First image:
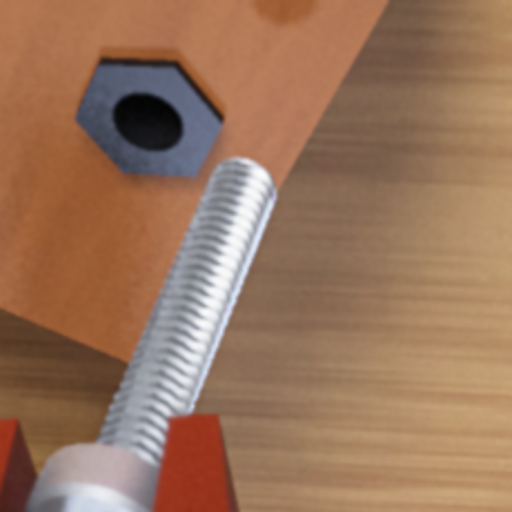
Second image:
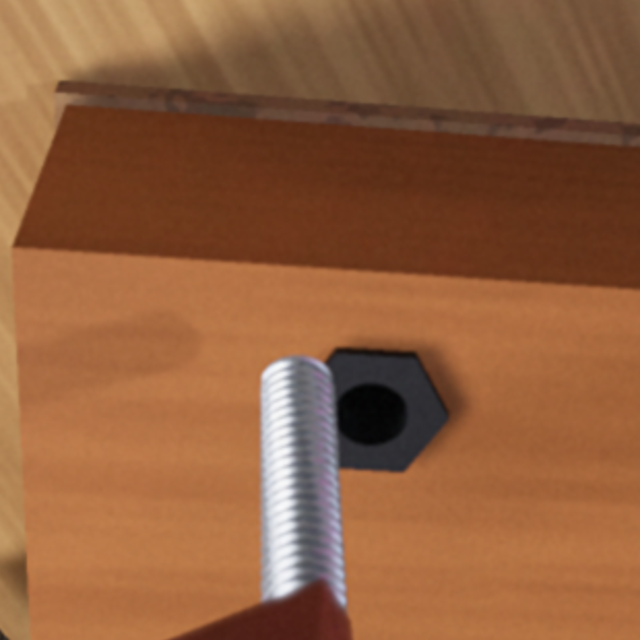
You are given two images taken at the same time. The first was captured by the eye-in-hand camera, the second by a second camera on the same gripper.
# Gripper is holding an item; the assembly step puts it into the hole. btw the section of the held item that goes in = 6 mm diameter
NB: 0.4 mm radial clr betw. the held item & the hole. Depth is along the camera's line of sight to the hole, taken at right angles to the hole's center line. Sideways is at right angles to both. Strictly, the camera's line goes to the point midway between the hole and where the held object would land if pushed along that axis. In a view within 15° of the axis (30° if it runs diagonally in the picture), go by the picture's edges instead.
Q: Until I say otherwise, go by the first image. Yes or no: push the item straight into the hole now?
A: No. Tilt the item's rear end 5 deg right and 2 deg toward the camera, pivoting on its tip. Move the item 10 mm left and 5 mm away from the camera. Then guide it straight in.

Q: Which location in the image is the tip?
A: (245,182)

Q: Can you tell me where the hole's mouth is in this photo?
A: (148,122)

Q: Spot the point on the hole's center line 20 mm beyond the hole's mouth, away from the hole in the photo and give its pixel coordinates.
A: (99,265)

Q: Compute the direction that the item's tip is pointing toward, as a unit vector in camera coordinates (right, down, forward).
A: [0.17, -0.78, 0.60]

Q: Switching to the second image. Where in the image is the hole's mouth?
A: (370,414)

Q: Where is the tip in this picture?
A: (297,382)

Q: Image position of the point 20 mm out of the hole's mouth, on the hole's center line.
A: (372,549)

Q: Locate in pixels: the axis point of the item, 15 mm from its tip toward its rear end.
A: (301,500)

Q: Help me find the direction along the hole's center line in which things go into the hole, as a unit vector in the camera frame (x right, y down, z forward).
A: [-0.03, -0.56, 0.83]

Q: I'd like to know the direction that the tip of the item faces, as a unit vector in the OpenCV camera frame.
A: [-0.07, -0.62, 0.78]

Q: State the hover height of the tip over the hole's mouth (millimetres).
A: 10 mm

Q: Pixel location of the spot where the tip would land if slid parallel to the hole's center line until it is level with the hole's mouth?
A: (301,323)

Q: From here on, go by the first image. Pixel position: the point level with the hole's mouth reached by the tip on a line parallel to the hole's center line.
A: (263,115)

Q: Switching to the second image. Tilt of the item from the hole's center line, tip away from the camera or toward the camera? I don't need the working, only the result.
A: Toward

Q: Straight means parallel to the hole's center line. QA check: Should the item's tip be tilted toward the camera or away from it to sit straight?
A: The tip should be tilted 4° away from the camera.
